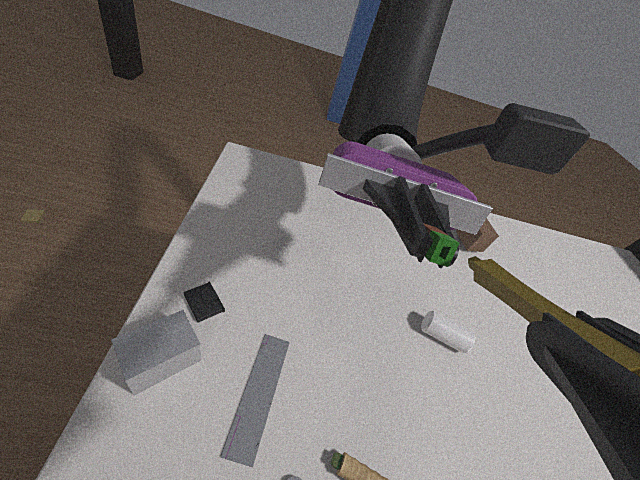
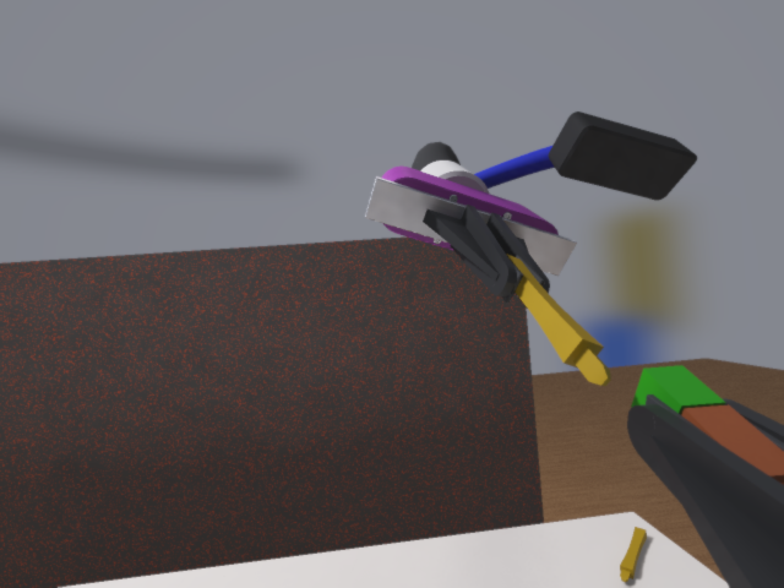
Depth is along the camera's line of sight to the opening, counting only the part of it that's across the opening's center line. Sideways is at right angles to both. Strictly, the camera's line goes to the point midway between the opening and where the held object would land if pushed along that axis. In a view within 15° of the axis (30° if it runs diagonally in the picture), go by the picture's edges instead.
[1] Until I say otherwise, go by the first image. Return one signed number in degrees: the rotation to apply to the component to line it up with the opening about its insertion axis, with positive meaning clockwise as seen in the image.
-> 27
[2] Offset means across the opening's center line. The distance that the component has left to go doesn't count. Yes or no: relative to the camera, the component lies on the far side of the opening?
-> Yes
